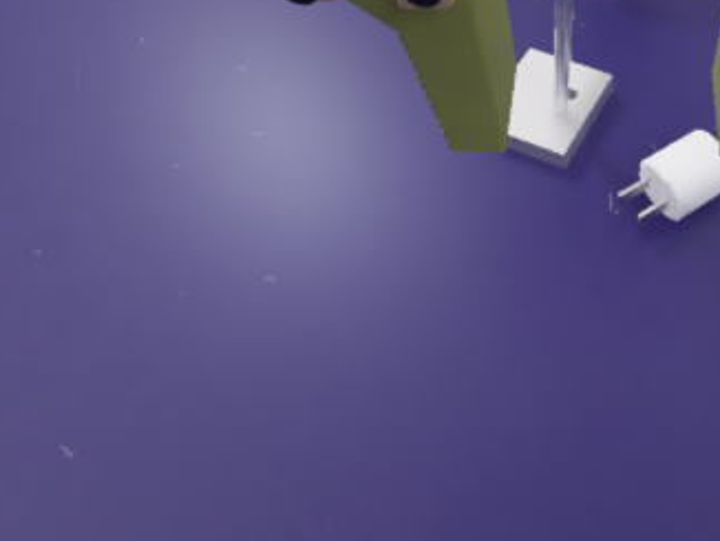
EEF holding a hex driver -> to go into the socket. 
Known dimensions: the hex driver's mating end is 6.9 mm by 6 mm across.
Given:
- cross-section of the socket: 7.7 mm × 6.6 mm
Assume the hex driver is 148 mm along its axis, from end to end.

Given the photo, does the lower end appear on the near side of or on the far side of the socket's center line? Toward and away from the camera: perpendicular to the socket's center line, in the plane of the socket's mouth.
near side
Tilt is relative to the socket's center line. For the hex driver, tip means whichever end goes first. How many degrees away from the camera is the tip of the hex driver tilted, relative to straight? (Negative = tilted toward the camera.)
4°
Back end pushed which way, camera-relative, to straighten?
Away from the camera.
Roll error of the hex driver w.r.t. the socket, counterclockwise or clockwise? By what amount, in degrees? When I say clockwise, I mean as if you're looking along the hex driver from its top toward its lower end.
Unclear from this view: probably between 4° clockwise and 45° counterclockwise. A closer look or another angle would help.
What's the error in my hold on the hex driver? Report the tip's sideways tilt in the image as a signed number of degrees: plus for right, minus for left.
-3°
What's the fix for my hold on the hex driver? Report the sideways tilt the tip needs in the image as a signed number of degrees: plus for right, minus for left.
3°
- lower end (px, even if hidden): [560, 107]
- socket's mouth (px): [570, 94]
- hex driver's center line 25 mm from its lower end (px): [561, 71]
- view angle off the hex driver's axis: 38°
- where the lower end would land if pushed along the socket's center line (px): [560, 110]
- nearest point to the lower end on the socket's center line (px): [570, 91]
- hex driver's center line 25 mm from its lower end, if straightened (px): [558, 68]
